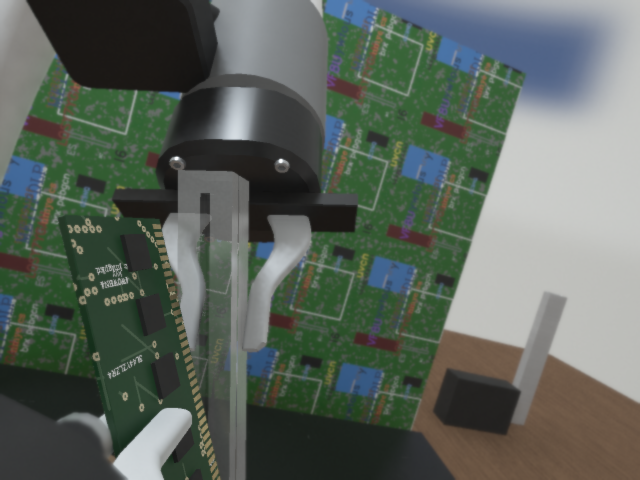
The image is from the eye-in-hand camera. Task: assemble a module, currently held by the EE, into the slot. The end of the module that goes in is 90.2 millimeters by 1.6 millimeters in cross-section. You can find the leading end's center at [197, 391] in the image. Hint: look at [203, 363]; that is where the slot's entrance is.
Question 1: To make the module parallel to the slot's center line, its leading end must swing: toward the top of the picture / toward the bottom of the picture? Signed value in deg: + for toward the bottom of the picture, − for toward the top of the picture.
0.5
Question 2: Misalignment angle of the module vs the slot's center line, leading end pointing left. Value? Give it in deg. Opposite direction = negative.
-7.0
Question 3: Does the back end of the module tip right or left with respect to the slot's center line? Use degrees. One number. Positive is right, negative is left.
-7.0
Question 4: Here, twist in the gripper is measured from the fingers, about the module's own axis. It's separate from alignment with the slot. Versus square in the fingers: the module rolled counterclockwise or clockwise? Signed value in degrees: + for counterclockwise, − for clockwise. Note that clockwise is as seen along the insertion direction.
14.0
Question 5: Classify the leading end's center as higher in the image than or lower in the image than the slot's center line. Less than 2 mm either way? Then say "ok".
Lower
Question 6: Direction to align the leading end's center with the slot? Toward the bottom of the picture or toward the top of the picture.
Up
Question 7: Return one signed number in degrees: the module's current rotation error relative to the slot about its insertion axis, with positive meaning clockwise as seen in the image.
-14.0
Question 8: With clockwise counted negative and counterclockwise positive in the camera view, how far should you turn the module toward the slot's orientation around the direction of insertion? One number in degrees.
-14.0°
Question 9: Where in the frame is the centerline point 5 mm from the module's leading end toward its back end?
[188, 399]
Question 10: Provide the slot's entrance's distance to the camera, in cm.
12.1 cm
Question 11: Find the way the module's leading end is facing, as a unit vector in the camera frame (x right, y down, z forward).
[0.10, -0.05, 0.99]
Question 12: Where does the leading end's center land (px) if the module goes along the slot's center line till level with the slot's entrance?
[203, 383]
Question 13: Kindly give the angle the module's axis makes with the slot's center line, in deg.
7.0 degrees
